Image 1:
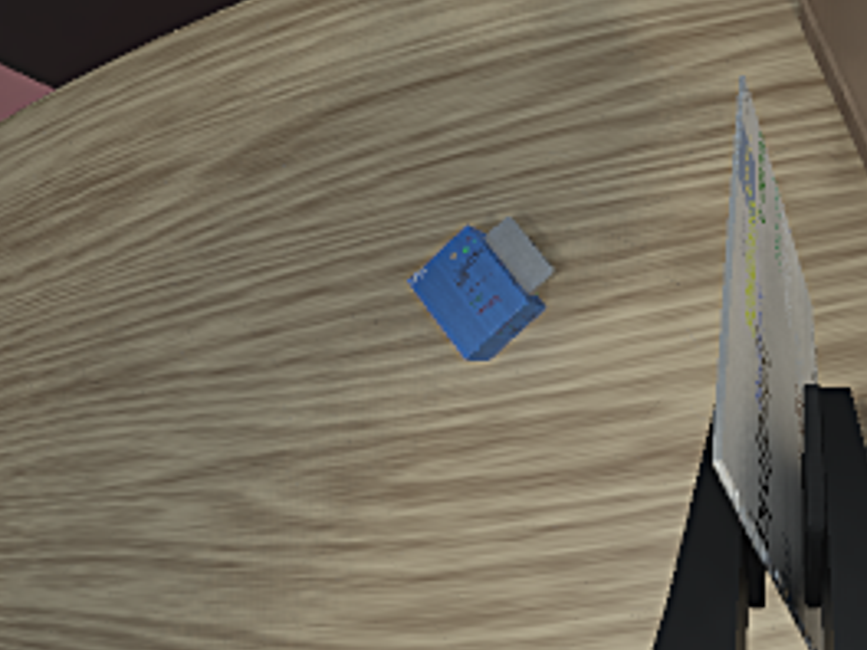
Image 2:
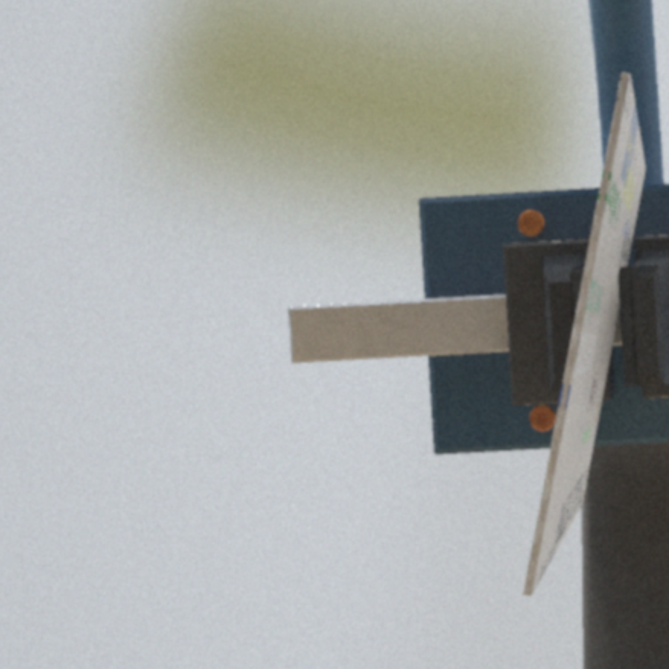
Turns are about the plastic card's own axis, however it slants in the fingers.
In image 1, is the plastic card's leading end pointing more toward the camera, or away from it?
away

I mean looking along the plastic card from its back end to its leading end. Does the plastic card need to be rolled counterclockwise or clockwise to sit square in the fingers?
clockwise
